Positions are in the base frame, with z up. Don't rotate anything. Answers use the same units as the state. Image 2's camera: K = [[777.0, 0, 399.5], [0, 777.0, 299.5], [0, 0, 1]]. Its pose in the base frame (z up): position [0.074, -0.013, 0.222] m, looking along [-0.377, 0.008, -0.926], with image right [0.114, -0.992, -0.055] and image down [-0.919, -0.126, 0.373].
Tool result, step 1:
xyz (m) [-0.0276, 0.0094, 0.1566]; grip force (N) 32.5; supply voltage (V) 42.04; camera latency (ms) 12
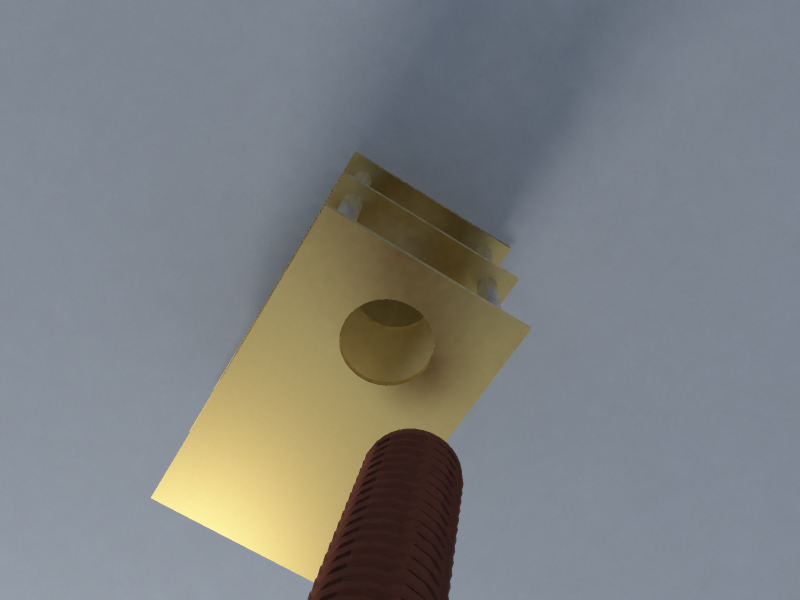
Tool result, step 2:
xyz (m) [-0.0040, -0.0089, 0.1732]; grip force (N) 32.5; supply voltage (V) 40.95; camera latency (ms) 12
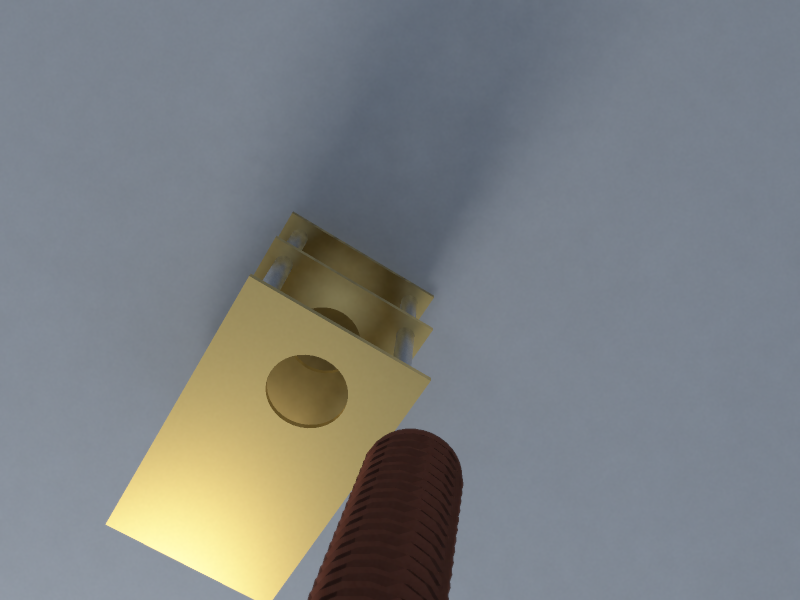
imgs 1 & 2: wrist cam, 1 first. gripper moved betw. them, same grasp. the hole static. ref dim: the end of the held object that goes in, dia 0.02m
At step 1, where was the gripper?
[-0.0276, 0.0094, 0.1566]
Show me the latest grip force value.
32.5 N
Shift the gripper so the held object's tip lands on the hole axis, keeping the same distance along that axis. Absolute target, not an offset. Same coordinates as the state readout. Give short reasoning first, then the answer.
Now at [-0.0040, -0.0089, 0.1732]
Move by [-0.0068, 0.0269, 0.0000]
x: -0.0040 - 0.0068 = -0.0108
y: -0.0089 + 0.0269 = 0.0180
z: 0.1732 + 0.0000 = 0.1732
=> [-0.0108, 0.0180, 0.1732]
